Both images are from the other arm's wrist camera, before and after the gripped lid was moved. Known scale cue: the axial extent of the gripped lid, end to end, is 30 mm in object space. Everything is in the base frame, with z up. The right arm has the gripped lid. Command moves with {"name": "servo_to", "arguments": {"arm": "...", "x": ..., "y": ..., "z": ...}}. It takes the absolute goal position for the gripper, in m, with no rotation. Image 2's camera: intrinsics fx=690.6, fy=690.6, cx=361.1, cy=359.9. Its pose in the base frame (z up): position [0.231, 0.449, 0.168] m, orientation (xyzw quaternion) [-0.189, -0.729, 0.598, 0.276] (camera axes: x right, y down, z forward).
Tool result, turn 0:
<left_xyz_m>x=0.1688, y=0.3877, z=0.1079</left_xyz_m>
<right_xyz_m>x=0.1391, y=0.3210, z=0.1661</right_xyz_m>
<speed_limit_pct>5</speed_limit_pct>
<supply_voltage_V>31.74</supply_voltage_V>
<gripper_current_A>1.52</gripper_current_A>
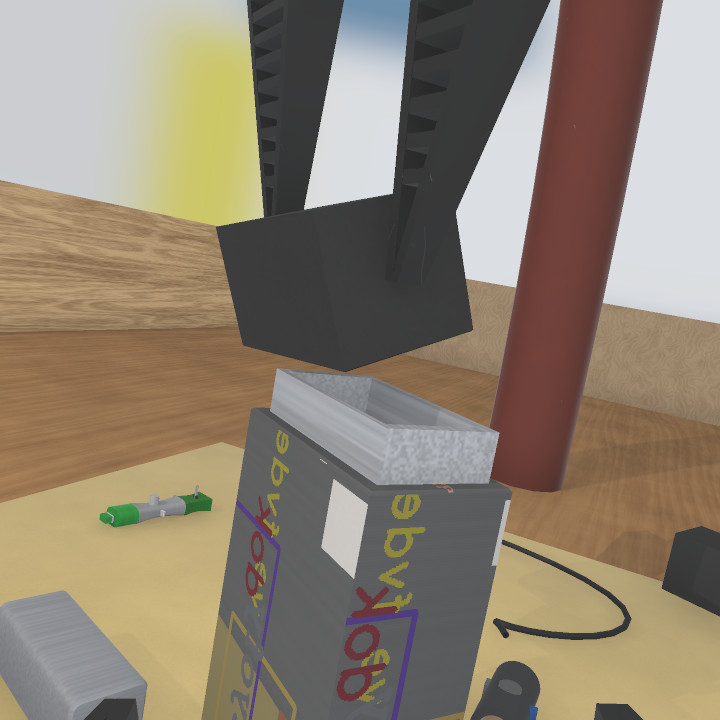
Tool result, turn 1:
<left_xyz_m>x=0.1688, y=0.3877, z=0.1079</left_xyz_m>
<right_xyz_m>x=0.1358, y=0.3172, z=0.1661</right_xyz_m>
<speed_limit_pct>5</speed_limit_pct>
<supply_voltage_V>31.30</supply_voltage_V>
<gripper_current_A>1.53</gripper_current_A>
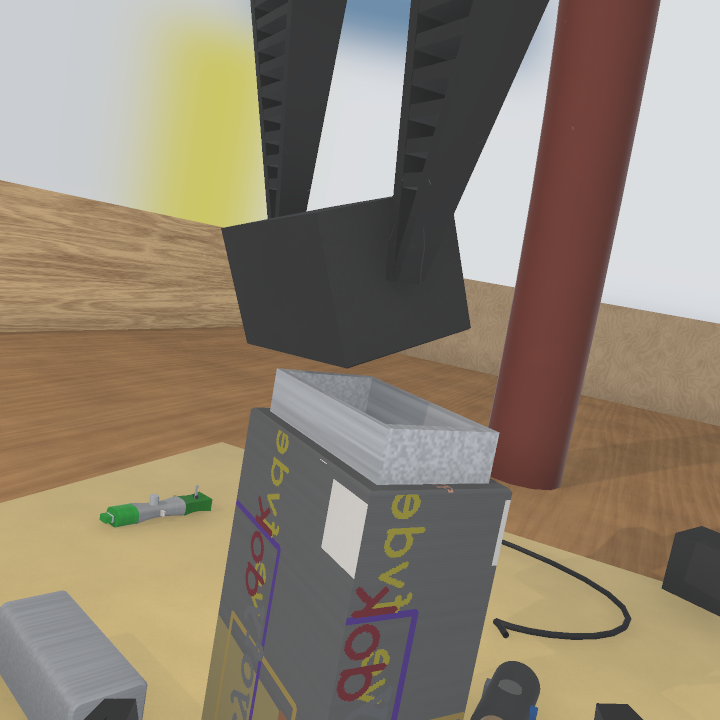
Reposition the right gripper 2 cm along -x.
{"name": "servo_to", "arguments": {"arm": "right", "x": 0.1158, "y": 0.3172, "z": 0.1661}}

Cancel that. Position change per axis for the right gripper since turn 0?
x=-0.0033, y=-0.0038, z=0.0000

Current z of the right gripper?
0.1661 m
